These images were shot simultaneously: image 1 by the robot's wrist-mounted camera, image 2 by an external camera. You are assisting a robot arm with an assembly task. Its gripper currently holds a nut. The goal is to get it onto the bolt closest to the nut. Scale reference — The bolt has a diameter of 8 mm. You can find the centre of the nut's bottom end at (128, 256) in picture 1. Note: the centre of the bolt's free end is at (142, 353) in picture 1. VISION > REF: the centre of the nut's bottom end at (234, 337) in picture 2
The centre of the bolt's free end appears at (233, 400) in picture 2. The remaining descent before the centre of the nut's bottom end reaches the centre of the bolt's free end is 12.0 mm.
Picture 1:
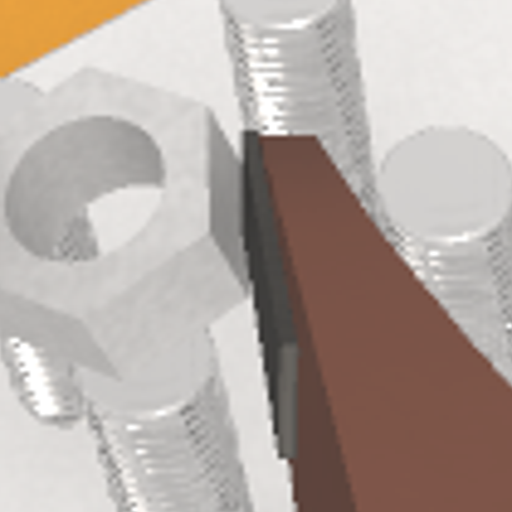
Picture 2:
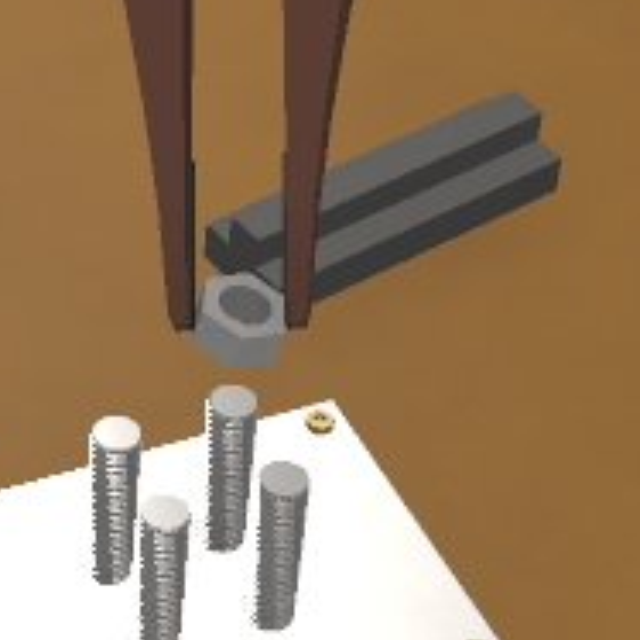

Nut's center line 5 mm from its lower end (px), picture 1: (95, 206)
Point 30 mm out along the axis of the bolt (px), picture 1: (56, 38)
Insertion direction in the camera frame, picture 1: [0.15, 0.65, 0.75]
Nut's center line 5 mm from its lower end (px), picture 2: (242, 313)
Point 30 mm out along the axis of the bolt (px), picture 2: (248, 252)
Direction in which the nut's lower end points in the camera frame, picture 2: [-0.21, 0.75, 0.63]
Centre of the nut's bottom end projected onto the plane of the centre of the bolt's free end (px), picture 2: (228, 395)
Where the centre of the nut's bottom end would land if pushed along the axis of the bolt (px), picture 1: (158, 370)

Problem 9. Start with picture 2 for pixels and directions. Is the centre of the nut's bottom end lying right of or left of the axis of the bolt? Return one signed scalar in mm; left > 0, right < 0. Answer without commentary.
0.9

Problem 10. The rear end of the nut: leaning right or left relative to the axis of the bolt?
Right

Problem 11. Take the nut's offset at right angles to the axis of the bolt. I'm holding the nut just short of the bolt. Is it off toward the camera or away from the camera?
It's off away from the camera.

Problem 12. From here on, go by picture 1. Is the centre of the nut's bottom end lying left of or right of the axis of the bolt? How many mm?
0.6 mm right
